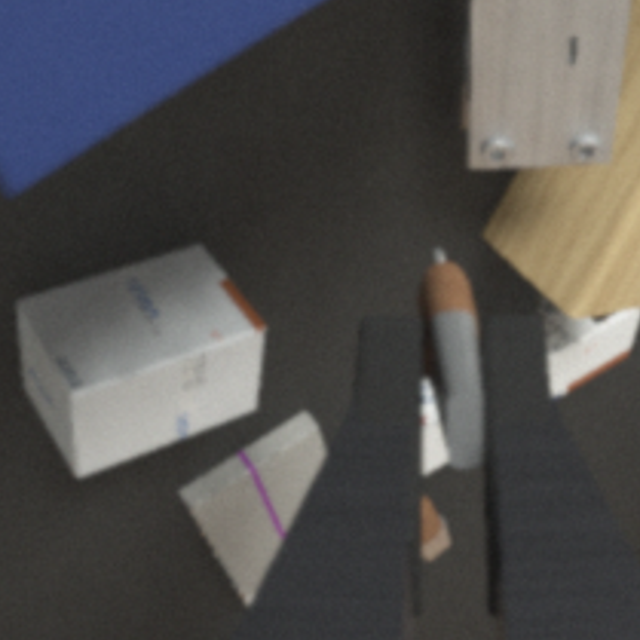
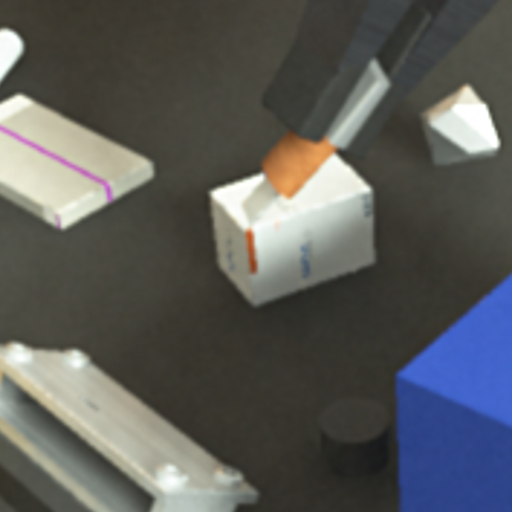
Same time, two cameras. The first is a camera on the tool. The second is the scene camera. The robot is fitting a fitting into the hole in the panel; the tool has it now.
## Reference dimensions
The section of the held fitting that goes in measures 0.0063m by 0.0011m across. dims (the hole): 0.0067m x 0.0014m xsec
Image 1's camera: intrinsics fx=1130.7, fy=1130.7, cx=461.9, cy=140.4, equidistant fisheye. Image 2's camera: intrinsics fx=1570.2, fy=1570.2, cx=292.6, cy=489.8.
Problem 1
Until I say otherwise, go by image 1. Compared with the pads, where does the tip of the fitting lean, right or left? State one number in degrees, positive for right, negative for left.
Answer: -4

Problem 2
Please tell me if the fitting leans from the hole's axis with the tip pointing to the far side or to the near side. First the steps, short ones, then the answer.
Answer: If it were straight, the fitting would be seen about 49° from end-on
It's seen about 23° from end-on
Its rear end leans 49 - 23 = 26° to the near side, so its tip points to the far side
Final answer: Far side

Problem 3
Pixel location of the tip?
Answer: [438, 268]

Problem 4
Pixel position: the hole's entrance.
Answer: [573, 51]

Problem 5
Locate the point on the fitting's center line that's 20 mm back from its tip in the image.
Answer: [448, 328]

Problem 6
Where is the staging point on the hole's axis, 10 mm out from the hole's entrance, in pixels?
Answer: [580, 87]

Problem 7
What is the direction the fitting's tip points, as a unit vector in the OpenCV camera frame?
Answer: [-0.08, -0.28, 0.96]

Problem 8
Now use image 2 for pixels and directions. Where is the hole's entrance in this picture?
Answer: [88, 403]

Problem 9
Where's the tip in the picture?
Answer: [246, 215]

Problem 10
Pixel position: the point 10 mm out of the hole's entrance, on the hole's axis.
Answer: [104, 362]

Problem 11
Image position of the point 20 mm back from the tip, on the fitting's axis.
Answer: [300, 154]

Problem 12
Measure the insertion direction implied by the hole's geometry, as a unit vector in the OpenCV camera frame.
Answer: [-0.38, 0.87, 0.31]

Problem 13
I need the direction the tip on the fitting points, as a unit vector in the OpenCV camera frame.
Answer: [-0.61, 0.56, 0.56]

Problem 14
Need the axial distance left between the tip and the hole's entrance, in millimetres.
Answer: 48.8

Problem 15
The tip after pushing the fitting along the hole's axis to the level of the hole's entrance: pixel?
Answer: [170, 407]

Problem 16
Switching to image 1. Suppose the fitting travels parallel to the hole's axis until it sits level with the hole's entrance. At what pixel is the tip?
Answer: [427, 58]
